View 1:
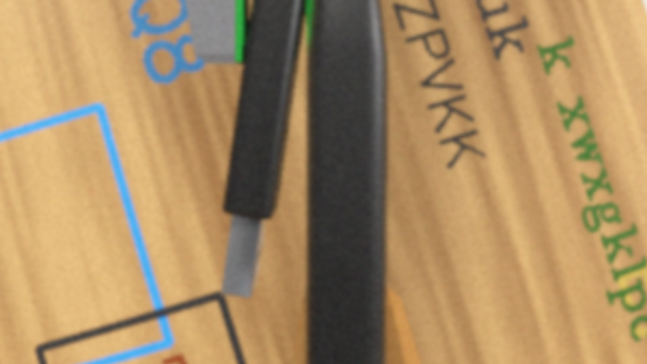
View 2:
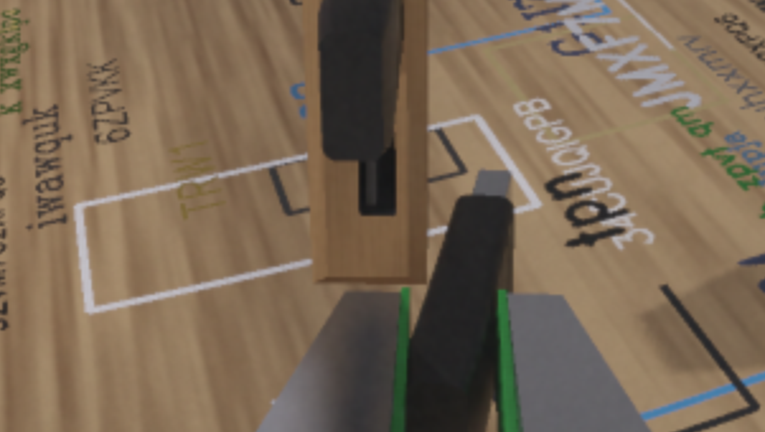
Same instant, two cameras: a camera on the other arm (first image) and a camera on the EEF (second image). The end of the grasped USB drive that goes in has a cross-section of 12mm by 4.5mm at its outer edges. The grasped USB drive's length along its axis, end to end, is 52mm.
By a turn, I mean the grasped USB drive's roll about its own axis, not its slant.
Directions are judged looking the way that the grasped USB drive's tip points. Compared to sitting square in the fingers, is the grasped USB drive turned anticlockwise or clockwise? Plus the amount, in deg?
Anticlockwise, 1°
